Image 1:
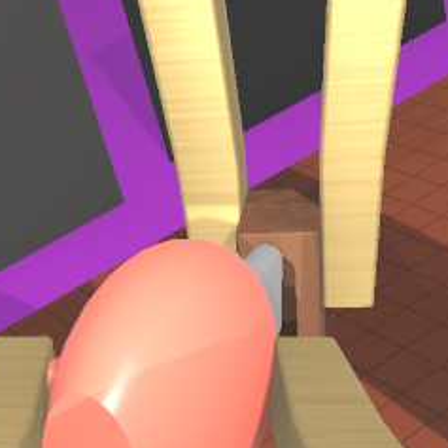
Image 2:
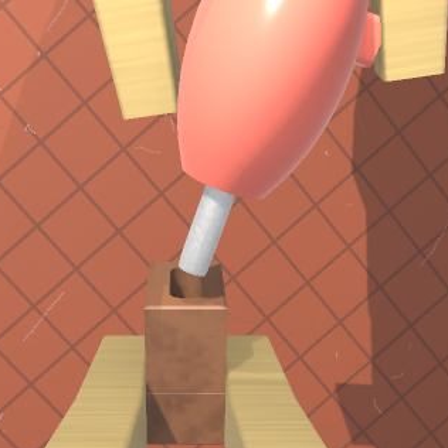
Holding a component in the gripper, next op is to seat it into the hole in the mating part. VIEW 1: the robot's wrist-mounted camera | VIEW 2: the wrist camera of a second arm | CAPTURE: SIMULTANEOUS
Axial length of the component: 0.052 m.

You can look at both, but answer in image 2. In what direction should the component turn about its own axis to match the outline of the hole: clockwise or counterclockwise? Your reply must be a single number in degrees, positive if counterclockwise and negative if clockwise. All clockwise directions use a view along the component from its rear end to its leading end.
4.1
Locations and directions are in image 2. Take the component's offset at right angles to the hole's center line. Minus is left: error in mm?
1 mm
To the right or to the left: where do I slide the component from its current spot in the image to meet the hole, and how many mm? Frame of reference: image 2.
To the left, 1 mm
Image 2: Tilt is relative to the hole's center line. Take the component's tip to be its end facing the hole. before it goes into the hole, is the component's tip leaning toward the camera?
yes
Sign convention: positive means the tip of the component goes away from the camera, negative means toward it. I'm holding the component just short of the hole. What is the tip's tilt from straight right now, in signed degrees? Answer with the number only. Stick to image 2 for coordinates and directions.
-3.6
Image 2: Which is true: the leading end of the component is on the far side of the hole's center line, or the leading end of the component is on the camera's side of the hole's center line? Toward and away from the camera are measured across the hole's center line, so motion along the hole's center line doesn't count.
Camera's side
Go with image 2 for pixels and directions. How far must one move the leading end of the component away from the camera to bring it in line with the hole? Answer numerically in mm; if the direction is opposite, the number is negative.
5
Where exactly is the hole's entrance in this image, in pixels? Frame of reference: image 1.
(279, 306)
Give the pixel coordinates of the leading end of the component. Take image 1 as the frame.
(268, 290)
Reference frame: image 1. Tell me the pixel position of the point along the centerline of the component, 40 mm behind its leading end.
(142, 421)
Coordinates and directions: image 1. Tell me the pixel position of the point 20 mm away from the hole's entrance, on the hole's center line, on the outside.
(272, 360)
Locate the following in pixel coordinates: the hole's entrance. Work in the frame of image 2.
(185, 281)
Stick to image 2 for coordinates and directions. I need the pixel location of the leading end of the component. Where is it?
(193, 263)
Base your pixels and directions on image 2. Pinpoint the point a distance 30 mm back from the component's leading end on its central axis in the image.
(262, 73)
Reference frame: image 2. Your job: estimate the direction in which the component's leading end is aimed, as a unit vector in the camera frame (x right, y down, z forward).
[-0.33, 0.89, 0.32]
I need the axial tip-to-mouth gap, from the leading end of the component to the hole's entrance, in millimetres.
5 mm
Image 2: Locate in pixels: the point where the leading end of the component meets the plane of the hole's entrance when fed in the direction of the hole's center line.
(193, 290)
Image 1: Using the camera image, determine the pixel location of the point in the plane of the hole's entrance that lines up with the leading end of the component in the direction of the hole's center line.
(270, 279)
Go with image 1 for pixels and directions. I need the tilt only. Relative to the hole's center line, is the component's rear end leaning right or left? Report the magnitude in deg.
Left, 18.4°
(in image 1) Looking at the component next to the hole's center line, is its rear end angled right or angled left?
Left
